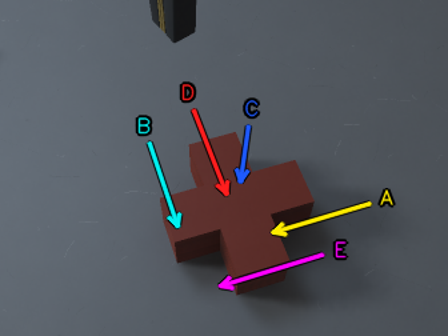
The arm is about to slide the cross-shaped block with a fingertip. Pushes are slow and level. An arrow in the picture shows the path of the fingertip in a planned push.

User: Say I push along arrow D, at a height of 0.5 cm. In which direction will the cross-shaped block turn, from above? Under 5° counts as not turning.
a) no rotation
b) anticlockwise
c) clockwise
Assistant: a
